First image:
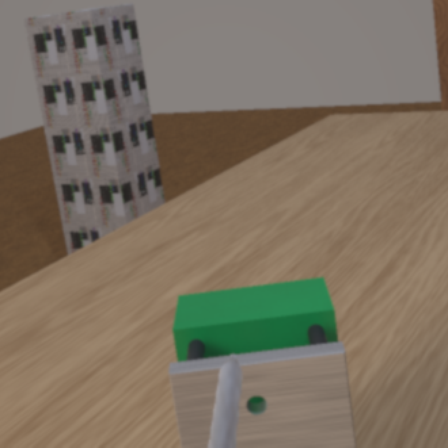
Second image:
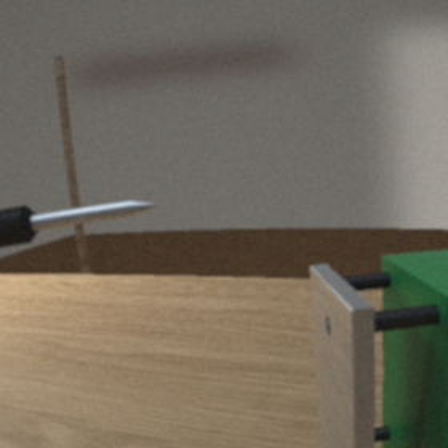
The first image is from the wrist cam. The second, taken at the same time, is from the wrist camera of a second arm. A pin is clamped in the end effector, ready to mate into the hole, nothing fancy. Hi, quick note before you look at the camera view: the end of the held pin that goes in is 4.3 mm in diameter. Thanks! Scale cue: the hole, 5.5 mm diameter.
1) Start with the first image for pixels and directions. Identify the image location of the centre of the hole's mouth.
(256, 405)
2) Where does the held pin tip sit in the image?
(233, 355)
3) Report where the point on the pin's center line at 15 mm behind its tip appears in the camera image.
(227, 400)
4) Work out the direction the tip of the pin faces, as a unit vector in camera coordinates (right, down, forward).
[0.07, -0.20, 0.98]
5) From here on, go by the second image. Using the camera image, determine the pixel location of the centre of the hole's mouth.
(328, 326)
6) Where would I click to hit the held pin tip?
(156, 204)
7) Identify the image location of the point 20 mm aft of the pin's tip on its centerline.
(80, 215)
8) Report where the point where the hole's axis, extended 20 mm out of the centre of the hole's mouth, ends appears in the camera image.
(254, 335)
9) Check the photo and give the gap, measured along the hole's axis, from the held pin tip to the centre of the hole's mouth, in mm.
41
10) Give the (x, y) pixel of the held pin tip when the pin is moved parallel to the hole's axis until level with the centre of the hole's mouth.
(319, 188)
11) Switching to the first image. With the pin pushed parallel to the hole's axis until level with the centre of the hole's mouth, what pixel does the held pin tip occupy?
(232, 274)
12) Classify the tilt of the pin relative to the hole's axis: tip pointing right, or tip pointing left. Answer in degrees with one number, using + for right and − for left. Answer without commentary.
4
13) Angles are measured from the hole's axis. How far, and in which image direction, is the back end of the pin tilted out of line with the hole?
4° to the left
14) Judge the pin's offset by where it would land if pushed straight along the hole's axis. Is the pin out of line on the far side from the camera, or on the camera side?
On the camera side, 37 mm.
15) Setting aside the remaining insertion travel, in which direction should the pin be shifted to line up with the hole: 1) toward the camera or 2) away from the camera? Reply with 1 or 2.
2
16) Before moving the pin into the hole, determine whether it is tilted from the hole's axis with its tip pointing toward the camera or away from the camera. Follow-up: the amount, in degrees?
1 degree toward
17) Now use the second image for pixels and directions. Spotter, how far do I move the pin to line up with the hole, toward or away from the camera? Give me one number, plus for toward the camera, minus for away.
-7 mm
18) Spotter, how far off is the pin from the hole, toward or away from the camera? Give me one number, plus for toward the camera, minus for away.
+7 mm
